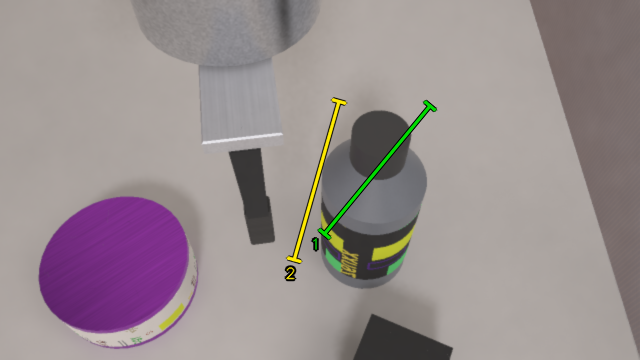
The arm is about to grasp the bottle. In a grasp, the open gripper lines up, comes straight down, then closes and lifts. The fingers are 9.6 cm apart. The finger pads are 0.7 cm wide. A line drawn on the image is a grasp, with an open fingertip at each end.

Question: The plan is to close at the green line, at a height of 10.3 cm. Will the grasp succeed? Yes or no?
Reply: Yes
